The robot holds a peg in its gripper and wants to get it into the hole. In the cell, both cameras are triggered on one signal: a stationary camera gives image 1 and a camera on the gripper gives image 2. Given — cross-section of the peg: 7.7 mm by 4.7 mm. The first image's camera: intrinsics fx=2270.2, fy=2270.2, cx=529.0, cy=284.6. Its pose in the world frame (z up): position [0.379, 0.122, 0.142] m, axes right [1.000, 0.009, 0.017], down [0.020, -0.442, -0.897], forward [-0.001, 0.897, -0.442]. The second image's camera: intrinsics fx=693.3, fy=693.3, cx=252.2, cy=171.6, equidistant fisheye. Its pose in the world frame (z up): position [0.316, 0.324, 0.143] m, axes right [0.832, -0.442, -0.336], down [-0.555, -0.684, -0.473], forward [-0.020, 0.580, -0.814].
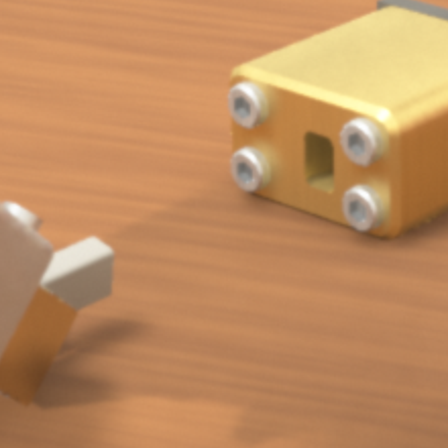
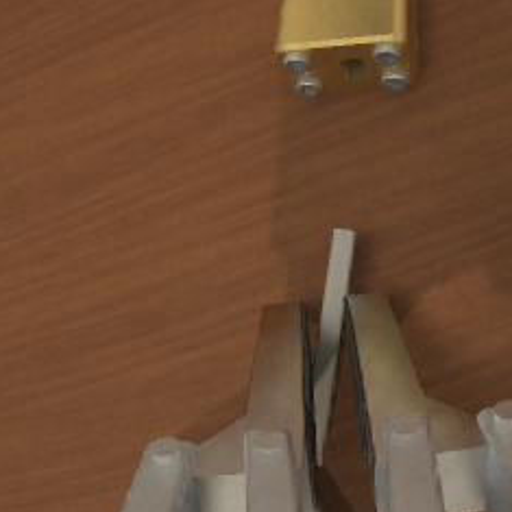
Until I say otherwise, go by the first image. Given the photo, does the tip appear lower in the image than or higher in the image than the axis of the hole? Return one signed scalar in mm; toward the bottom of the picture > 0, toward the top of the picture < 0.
0.5
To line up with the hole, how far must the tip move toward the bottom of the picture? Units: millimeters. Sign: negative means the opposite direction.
-0.5
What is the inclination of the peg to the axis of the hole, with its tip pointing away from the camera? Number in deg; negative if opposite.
-4
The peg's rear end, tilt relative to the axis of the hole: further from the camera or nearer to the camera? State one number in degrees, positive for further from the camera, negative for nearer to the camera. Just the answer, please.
4
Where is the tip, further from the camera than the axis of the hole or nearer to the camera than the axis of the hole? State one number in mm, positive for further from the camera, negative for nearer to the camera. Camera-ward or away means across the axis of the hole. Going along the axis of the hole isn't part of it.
-0.4
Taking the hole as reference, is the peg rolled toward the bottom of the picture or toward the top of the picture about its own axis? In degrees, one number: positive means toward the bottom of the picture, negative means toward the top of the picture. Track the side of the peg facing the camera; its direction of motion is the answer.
12
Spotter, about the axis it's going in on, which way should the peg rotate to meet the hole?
Counterclockwise
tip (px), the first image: (102, 265)
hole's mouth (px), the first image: (319, 161)
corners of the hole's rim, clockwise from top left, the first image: (303, 129), (333, 139), (334, 194), (305, 184)
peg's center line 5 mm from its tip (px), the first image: (72, 279)
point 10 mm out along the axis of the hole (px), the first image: (272, 183)
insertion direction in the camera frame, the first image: [0.60, -0.34, 0.72]
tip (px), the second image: (345, 235)
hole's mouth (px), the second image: (355, 69)
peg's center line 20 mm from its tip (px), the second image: (332, 325)
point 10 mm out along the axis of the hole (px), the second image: (352, 103)
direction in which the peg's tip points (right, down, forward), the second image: [0.18, -0.89, 0.41]
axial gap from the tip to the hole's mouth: 43.9 mm
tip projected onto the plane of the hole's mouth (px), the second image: (358, 70)
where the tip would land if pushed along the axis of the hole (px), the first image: (322, 164)
